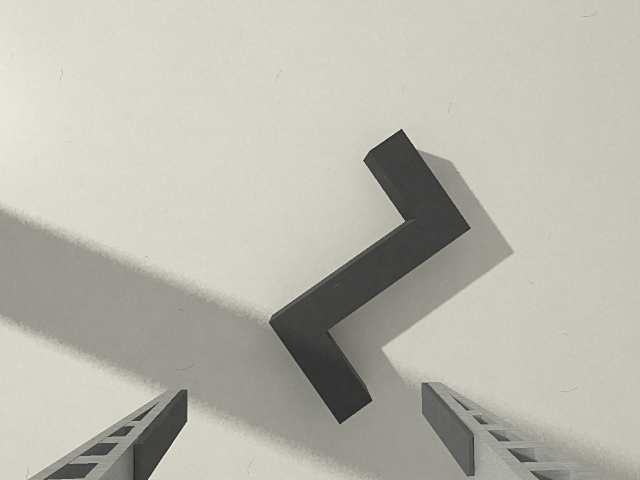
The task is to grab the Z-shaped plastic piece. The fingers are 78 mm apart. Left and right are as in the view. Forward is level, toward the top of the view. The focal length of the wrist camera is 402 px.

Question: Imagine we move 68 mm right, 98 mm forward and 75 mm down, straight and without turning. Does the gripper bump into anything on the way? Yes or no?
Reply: No

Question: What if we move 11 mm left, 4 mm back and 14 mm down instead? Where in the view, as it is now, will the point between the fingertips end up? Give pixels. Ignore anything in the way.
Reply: (277, 397)

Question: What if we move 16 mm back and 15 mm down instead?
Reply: (305, 429)

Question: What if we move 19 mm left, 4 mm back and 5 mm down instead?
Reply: (250, 408)
